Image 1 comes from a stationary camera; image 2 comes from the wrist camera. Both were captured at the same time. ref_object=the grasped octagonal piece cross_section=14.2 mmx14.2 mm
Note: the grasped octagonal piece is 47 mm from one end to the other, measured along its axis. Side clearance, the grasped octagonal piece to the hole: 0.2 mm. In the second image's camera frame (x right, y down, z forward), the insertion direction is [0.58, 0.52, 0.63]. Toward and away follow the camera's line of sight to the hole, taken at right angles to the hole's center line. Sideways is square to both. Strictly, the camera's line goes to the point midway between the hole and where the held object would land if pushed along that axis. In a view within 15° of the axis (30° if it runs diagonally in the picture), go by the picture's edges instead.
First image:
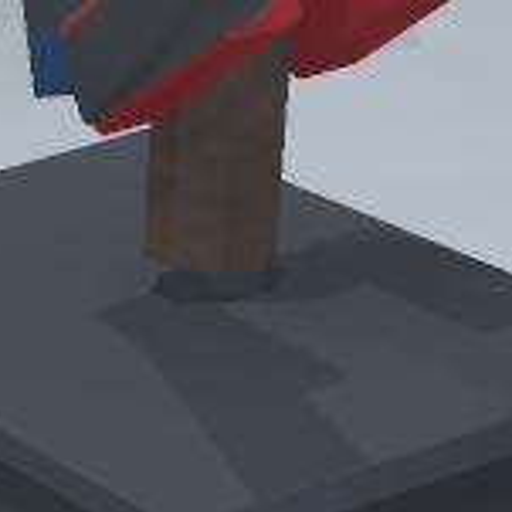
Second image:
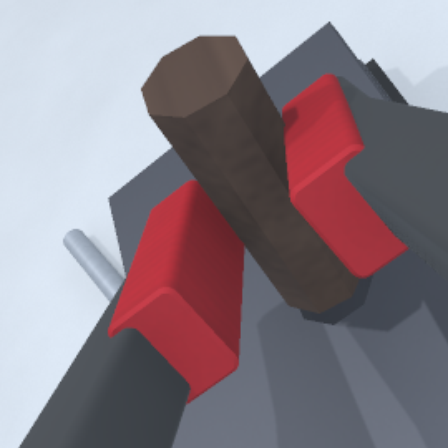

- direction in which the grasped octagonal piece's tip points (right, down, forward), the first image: [-0.06, 0.89, 0.45]

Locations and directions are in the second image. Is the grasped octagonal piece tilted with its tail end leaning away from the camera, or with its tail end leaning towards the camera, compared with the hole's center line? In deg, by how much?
towards, 3°

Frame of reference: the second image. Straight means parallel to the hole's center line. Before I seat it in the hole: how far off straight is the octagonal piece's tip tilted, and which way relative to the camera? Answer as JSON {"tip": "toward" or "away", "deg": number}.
{"tip": "away", "deg": 3}
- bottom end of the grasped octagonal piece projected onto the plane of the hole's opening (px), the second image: [328, 279]
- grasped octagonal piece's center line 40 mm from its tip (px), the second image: [217, 113]
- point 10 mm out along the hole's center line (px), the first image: [209, 194]
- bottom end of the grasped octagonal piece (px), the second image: [320, 272]
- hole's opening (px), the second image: [332, 280]

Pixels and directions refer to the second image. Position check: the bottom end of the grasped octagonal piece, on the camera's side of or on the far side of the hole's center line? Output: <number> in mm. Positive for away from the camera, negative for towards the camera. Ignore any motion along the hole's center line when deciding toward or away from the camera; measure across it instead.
0.9
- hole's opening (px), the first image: [218, 280]
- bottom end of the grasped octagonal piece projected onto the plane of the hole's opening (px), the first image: [211, 280]
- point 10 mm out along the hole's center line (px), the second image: [301, 255]

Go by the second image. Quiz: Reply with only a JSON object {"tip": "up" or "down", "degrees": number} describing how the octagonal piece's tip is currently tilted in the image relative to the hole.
{"tip": "down", "degrees": 11}
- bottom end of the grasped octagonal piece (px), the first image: [209, 258]
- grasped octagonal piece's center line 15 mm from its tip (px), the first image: [218, 122]

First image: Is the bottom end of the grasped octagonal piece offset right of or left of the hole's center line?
left
